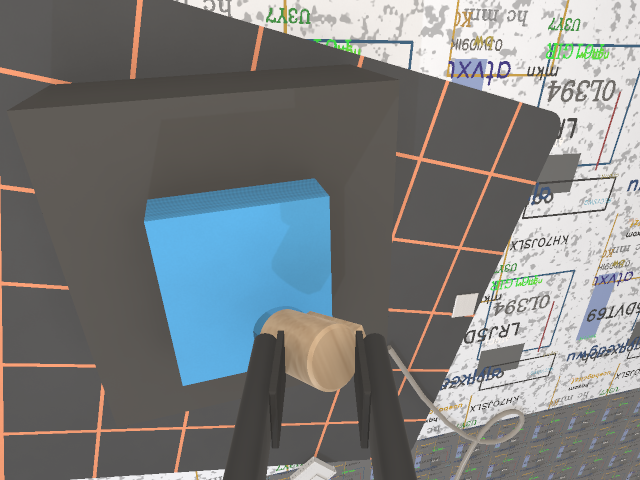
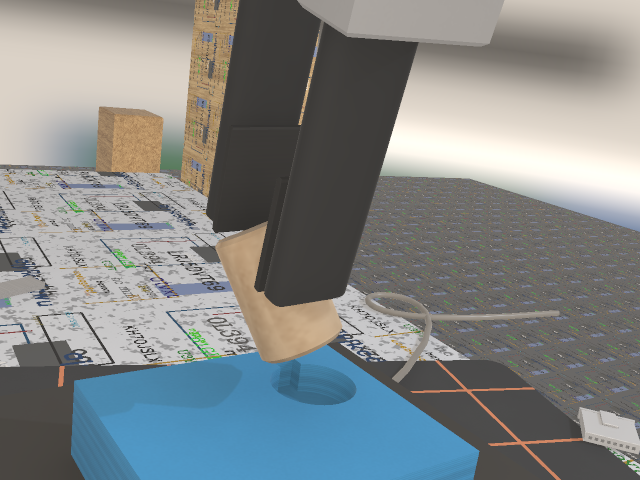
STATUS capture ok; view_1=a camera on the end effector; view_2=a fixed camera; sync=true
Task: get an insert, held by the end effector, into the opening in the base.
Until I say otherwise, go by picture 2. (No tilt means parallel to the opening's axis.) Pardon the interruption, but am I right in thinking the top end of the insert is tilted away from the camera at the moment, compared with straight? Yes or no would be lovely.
Yes
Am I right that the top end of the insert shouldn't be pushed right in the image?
No
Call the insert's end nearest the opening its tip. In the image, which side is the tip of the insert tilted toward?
Right
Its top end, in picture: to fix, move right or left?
right
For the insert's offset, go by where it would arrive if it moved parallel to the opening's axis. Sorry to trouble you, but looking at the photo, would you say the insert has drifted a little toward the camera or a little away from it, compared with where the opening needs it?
toward
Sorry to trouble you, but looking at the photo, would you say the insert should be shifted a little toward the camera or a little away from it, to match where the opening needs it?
away
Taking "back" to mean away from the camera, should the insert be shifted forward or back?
back
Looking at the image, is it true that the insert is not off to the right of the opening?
Yes
